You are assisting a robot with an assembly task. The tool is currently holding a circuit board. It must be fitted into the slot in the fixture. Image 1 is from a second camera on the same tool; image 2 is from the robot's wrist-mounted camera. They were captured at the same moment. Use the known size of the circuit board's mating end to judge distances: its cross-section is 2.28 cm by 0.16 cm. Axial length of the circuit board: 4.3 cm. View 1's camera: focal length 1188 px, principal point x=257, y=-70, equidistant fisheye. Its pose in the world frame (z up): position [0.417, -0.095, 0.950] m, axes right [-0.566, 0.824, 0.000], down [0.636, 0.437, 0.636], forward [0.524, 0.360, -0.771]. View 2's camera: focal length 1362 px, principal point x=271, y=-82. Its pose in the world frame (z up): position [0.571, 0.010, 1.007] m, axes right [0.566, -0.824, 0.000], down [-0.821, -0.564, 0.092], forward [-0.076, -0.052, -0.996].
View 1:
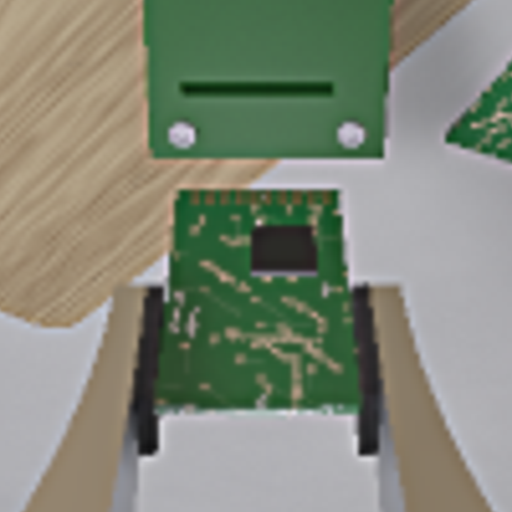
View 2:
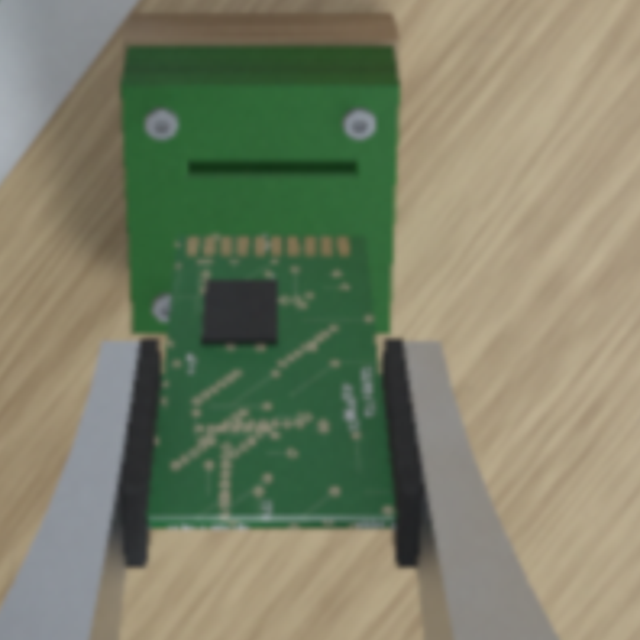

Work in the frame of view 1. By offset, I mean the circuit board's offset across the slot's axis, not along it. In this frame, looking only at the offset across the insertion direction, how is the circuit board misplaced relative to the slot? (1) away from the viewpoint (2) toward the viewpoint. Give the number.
1
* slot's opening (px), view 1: x=257, y=90
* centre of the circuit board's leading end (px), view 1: x=257, y=192
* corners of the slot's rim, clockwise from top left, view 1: x=182, y=84, x=332, y=84, x=332, y=96, x=183, y=96
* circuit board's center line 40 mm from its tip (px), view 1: x=257, y=391
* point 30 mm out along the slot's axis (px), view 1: x=257, y=203
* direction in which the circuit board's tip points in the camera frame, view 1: [0.00, -0.38, 0.92]
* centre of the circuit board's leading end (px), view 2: x=271, y=240
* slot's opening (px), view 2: x=271, y=169
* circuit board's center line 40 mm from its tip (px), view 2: x=271, y=496
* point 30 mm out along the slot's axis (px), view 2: x=271, y=311
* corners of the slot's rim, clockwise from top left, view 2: x=186, y=163, x=356, y=163, x=356, y=175, x=187, y=175
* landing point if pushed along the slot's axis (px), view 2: x=271, y=144
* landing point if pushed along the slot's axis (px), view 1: x=257, y=112
